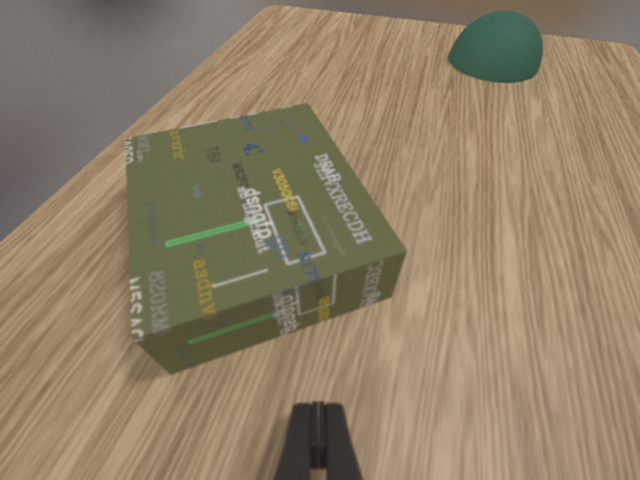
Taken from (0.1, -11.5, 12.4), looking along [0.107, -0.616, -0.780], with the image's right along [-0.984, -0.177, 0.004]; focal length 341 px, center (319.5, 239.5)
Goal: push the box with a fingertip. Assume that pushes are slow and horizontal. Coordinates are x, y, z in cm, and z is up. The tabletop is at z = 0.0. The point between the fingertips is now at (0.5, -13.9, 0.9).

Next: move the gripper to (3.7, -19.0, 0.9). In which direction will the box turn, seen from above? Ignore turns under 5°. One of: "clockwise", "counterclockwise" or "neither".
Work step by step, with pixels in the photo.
The push goes from (318, 411) to (265, 262).
In the photo, it goes mostly up.
The center of mass is at (251, 214). Projected to the push's height, it's at (254, 225).
The push's line passes through the center of mass.
Pushing up, through the center of mass, slides it with almost no turn.
Answer: neither

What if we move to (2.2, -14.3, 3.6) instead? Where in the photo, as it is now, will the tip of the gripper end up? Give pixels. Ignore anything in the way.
(257, 358)
